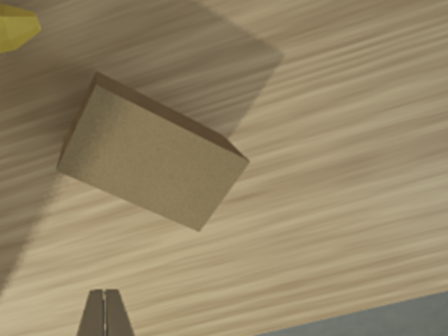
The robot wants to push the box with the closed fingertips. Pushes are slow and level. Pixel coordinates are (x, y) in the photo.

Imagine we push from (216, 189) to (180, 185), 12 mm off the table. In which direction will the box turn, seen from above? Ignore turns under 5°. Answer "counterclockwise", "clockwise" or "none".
clockwise
